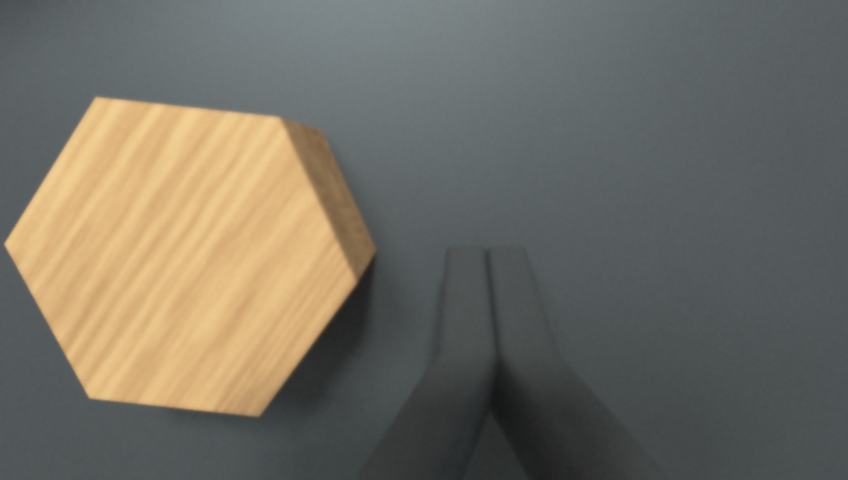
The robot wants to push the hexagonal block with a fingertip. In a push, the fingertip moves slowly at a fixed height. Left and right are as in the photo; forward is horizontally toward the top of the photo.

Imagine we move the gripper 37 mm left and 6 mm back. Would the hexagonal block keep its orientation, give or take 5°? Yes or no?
No
